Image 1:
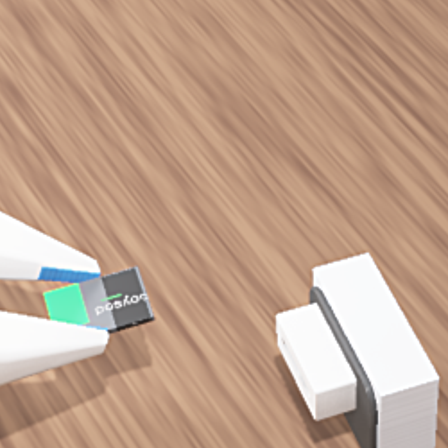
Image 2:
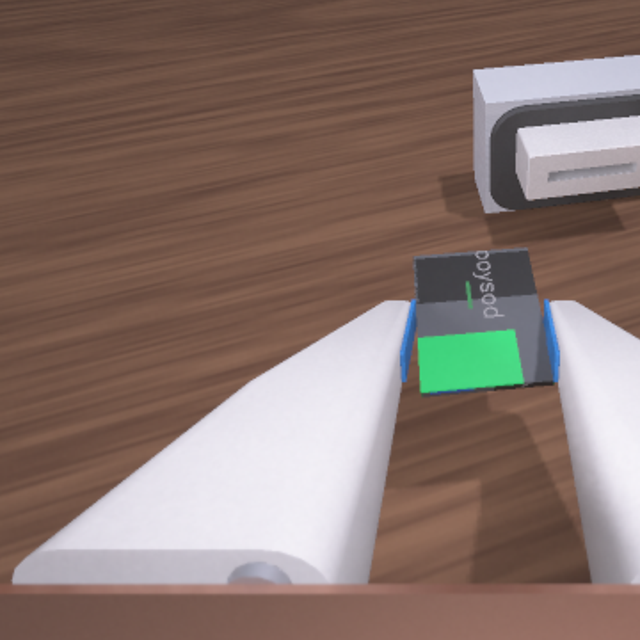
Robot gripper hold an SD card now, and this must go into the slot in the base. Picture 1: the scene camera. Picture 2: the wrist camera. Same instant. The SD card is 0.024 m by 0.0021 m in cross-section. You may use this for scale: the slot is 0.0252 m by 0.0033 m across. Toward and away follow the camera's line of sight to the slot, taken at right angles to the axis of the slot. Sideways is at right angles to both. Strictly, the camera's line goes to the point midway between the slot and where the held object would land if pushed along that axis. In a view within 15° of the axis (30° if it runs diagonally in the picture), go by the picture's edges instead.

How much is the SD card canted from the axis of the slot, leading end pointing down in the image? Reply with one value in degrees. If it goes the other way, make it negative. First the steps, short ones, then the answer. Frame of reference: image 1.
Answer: Leading end at [146, 292]
30 mm back along its center line: [57, 319]
If it were straight, that would be at [57, 317]
The difference has a component of 1.4 px down in the image
At about 3.07 px/mm, that's 1.4 / 3.07 = 0.5 mm
Its rear end leans asin(0.5 / 30) = 1° that way, so its leading end points up in the image
Answer: -1
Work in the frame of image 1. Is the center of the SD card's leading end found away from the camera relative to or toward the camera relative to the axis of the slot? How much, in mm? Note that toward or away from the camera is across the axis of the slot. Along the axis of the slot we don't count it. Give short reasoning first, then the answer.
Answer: Image 1: leading end at [146, 292], slot at [295, 367]
Image 2: leading end at [470, 254], slot at [592, 172]
Let g be the gap along the axis, d the offset away from image 1's camera, and s the offset downward in image 1
s ≈ -36.9 mm
In image 1 it looks 40.2 mm out along the axis: 0.98 g + 0.21 d + 0.01 s = 40.2
In image 2 it looks -29.9 mm across the axis (right is positive): -0.95 d + 0.32 s = -29.9
Solving: g = 37.3 mm, d = 19.0 mm
Answer: 19.0 mm away
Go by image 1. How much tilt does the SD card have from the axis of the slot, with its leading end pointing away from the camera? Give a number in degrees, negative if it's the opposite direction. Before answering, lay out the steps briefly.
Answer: If it were straight, the SD card would be seen about 82° from end-on
It's seen about 89° from end-on
Its rear end leans 89 - 82 = 7° away from the camera, so its leading end points toward the camera
Answer: -7
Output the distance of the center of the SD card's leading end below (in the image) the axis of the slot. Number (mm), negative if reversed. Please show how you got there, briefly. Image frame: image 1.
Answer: Leading end at [146, 292], slot at [295, 367]
Gap along the axis ≈ 37.3 mm
Pushed straight in, it lands at [253, 263]
Its miss has a component of 111.6 px up in the image
Scale that way ≈ 3.02 px/mm
Offset = 111.6 / 3.02 = 37.0 mm
Answer: -37.0
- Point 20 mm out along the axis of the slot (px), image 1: [237, 384]
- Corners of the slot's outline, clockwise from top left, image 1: [282, 337], [309, 391], [309, 398], [282, 344]
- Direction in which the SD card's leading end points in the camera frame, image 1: [0.94, -0.28, 0.18]
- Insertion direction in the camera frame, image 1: [0.92, -0.26, 0.30]
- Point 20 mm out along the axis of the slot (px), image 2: [617, 218]
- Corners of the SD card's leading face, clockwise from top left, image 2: [412, 255], [527, 246], [526, 253], [413, 261]
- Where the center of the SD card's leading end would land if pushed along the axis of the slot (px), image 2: [445, 155]
